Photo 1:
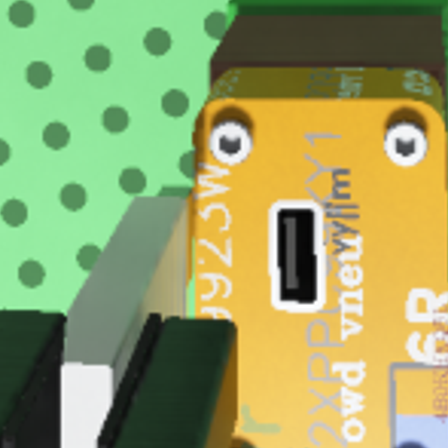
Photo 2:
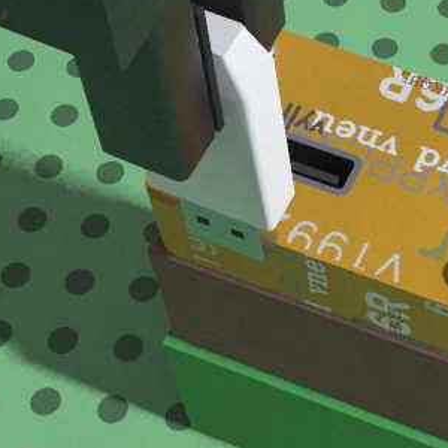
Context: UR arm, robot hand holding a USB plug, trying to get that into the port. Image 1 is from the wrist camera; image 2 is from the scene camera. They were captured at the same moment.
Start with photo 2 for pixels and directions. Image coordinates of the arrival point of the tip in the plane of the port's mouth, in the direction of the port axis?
(234, 241)
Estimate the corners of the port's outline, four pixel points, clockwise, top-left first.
(277, 134), (356, 162), (341, 190), (261, 162)
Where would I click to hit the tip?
(233, 235)
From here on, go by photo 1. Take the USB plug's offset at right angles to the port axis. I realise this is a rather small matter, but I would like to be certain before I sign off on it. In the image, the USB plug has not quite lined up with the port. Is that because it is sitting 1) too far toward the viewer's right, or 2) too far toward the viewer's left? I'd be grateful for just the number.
2
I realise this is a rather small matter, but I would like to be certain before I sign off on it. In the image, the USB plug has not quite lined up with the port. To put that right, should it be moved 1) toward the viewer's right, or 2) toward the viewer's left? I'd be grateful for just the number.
1
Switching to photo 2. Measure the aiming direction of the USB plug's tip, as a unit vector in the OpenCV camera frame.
[-0.01, 0.53, 0.85]
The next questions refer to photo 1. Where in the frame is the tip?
(177, 229)
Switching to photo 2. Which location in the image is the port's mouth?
(309, 162)
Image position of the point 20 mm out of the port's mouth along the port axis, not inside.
(297, 80)
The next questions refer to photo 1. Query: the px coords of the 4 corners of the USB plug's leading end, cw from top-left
(161, 184), (194, 185), (193, 274), (161, 273)
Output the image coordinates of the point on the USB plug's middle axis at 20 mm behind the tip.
(146, 298)
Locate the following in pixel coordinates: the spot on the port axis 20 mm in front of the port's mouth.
(281, 328)
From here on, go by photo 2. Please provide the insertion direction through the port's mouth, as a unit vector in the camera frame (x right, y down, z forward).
[-0.01, 0.53, 0.85]
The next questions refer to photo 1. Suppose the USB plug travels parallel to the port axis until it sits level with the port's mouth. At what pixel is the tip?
(180, 224)
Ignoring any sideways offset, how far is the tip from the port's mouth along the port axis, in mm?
2 mm
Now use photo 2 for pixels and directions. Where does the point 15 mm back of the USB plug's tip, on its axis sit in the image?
(219, 177)
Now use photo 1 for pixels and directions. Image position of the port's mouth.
(297, 255)
